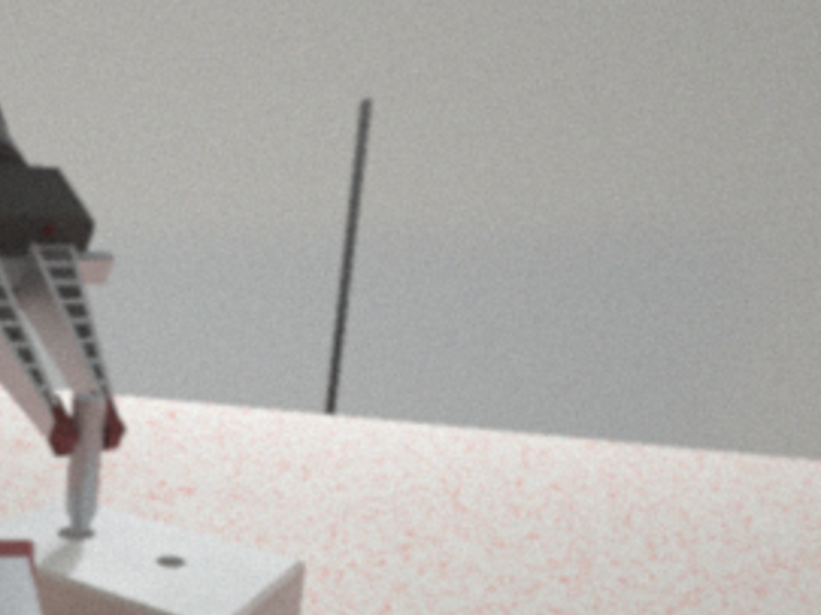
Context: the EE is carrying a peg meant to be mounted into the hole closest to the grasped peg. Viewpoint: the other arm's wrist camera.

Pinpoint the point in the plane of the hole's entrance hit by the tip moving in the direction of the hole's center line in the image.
[80, 535]

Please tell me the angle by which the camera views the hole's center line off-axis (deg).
68

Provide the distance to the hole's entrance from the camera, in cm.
24.9 cm

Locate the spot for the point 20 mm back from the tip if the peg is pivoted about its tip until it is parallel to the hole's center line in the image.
[80, 471]

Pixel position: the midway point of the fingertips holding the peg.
[91, 444]

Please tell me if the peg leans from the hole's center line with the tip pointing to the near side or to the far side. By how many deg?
1° to the far side

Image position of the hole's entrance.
[76, 533]

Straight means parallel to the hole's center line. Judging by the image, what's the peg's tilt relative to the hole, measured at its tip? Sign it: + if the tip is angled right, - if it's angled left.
-3°

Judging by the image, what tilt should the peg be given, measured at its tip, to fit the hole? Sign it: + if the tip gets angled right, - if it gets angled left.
3°

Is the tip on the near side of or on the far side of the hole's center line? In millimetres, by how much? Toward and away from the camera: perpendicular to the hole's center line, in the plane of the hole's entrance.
Unclear from this view: probably between 5.0 mm to the near side and 7.0 mm to the far side. I'd look again from closer, or from another side.

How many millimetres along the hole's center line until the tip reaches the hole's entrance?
3.2 mm

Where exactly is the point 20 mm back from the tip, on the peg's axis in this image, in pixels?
[83, 472]

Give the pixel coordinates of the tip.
[80, 527]

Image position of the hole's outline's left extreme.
[56, 532]
